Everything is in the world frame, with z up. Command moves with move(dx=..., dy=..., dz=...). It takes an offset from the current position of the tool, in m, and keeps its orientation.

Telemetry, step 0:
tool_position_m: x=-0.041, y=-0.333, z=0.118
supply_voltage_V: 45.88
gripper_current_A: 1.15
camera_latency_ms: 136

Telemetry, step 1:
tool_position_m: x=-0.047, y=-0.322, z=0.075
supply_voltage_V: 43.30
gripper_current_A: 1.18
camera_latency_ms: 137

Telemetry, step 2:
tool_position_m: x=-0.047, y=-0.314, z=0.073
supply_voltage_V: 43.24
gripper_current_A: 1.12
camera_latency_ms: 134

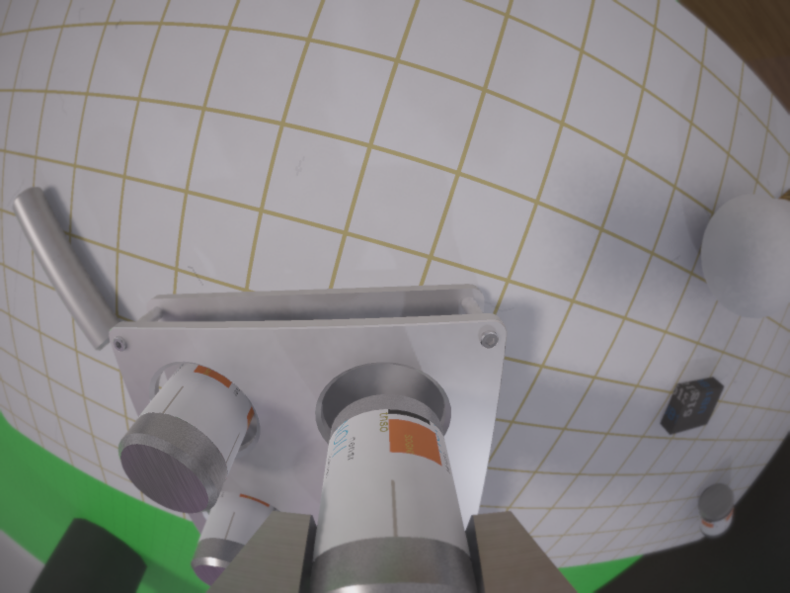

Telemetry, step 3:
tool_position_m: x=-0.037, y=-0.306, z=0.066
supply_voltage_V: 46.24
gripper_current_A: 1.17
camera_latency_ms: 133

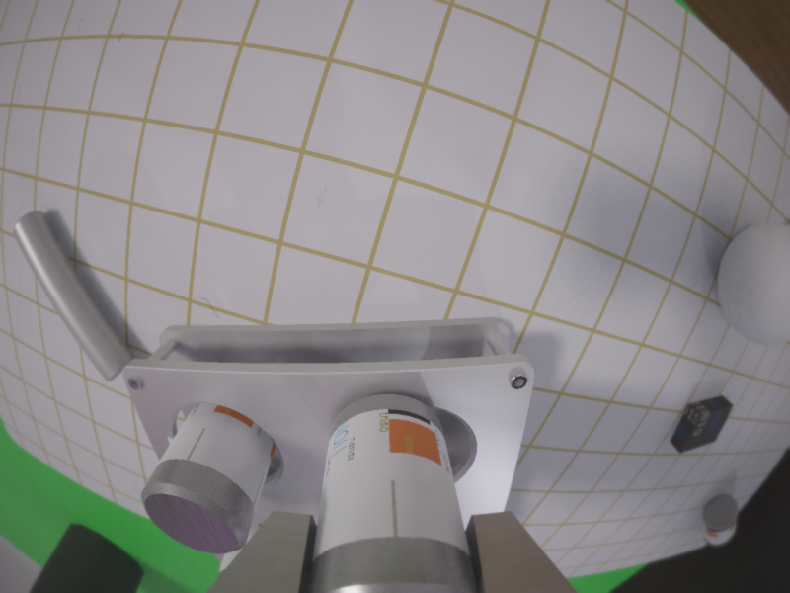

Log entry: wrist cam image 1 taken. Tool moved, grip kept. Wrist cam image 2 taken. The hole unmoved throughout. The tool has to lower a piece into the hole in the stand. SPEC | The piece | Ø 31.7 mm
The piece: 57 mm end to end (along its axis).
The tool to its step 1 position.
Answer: move(dx=-0.010, dy=-0.016, dz=0.009)
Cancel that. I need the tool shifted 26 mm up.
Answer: move(dx=0.000, dy=0.000, dz=0.026)
